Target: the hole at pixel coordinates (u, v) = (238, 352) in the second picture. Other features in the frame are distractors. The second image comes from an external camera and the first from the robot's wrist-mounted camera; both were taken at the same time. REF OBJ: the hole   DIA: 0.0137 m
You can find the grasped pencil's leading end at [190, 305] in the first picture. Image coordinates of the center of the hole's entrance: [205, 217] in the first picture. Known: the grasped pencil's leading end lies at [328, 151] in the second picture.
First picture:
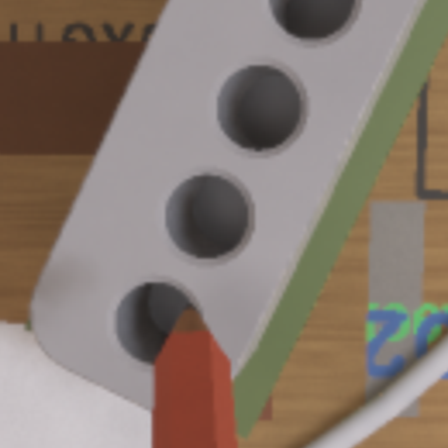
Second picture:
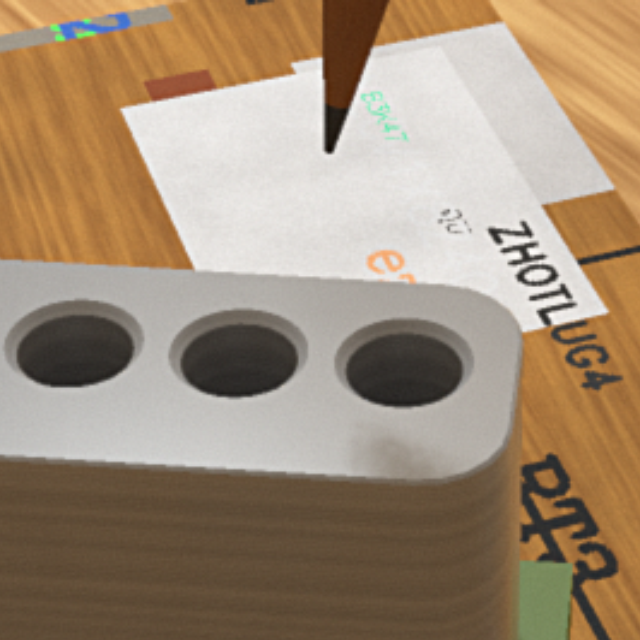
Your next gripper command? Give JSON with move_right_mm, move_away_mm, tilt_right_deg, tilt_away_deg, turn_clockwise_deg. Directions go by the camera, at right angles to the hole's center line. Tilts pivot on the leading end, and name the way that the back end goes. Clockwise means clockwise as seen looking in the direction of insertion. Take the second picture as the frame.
{"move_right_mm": -11.7, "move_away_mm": -3.5, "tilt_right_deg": -12, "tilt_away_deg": -11, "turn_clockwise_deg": 0}
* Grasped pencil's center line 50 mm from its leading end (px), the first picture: [194, 441]
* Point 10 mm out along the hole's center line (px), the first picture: [199, 219]
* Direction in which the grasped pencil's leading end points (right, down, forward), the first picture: [0.00, -0.37, 0.93]
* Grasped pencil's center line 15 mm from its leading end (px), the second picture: [351, 22]
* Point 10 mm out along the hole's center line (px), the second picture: [232, 283]
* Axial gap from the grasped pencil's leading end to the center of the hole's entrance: 24.6 mm
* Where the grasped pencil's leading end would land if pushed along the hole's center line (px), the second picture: [338, 327]
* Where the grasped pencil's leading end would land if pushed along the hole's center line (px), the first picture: [207, 292]
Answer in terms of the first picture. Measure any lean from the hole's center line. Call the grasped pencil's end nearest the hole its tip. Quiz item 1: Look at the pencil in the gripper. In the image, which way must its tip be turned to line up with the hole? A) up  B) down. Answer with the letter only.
B
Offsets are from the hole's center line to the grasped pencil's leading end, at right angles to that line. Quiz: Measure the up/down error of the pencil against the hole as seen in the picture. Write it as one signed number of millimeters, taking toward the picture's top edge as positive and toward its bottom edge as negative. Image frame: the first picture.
-12.2 mm
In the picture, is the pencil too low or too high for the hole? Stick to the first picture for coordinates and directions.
It's too low in the picture.
